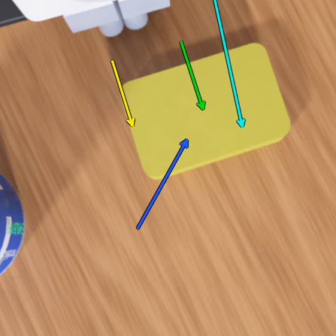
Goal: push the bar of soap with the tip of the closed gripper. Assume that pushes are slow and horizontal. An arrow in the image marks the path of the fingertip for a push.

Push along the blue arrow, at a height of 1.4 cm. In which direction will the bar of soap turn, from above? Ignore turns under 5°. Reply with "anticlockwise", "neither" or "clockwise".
clockwise
